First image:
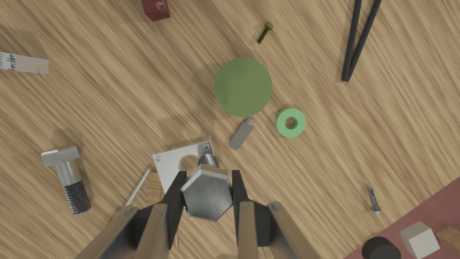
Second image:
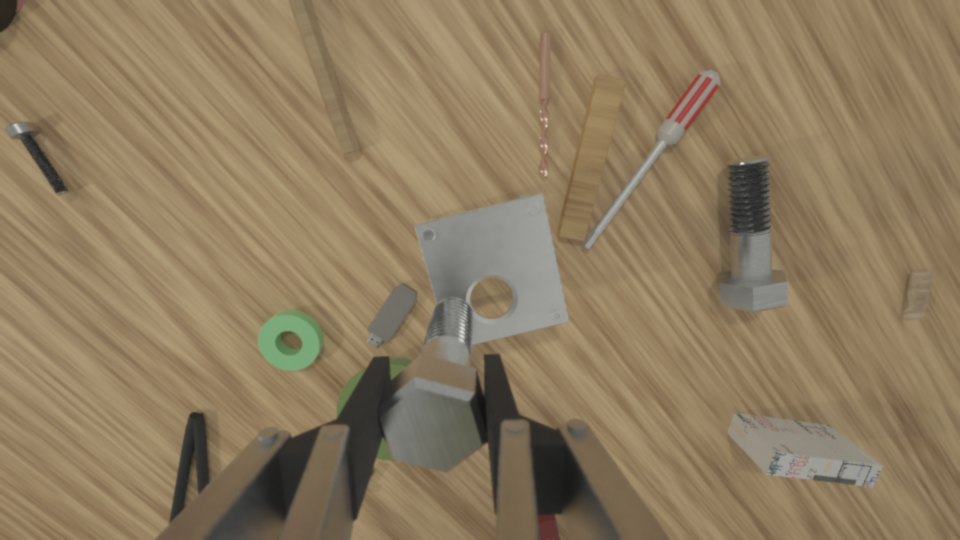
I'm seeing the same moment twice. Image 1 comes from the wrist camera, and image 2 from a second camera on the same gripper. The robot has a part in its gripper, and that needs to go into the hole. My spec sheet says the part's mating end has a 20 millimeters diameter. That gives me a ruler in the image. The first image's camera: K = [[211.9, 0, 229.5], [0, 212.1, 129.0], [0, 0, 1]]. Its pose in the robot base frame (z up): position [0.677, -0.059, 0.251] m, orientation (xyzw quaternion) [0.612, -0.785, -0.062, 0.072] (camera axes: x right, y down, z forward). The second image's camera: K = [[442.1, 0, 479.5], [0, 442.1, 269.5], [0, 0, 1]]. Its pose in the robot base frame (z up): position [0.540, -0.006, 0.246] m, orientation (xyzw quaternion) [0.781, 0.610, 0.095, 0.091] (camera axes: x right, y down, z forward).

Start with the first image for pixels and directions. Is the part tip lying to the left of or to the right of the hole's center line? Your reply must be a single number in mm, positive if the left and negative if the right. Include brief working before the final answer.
Tip at (208, 163), hole at (190, 166)
Gap along the axis ≈ 7.0 mm
Pushed straight in, it lands at (208, 161)
Its miss has a component of 15.7 px to the right
Scale that way ≈ 0.99 px/mm
Offset = 15.7 / 0.99 = 15.9 mm
Answer: -15.9
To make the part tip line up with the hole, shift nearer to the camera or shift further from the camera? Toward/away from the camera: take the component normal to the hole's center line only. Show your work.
The first image: tip at (208, 163), hole at (190, 166)
The second image: tip at (453, 315), hole at (492, 300)
Let g be the gap along the axis, d the offset away from the first image's camera, and s the offset to the right in the first image
s ≈ 15.9 mm
In the first image it looks -8.5 mm out along the axis: 0.37 g + 0.92 d - 0.09 s = -8.5
In the second image it looks 3.8 mm out along the axis: 0.33 g - 0.83 d - 0.45 s = 3.8
Solving: g = 6.9 mm, d = -10.5 mm
Answer: Further
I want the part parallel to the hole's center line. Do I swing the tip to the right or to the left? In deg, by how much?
Right, 2 deg
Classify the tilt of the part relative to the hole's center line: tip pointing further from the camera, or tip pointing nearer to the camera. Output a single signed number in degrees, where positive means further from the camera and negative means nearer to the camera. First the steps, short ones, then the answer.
Tip at (208, 163)
50 mm back along its center line: (208, 180)
If it were straight, that would be at (203, 186)
The difference has a component of 6.0 px nearer to the camera
At about 1.25 px/mm, that's 6.0 / 1.25 = 4.8 mm
Its tail end leans asin(4.8 / 50) = 6° that way, so its tip points further from the camera
Answer: +6
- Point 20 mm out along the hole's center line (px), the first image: (187, 173)
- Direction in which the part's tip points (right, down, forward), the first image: [-0.10, -0.11, 0.99]
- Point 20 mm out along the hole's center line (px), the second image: (494, 314)
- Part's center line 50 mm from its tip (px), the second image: (441, 376)
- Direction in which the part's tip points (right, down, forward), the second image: [0.03, -0.33, 0.94]
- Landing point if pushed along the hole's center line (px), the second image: (453, 310)
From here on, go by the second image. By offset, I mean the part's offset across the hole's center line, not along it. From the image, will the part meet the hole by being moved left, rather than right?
No
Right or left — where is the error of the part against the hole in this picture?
Left
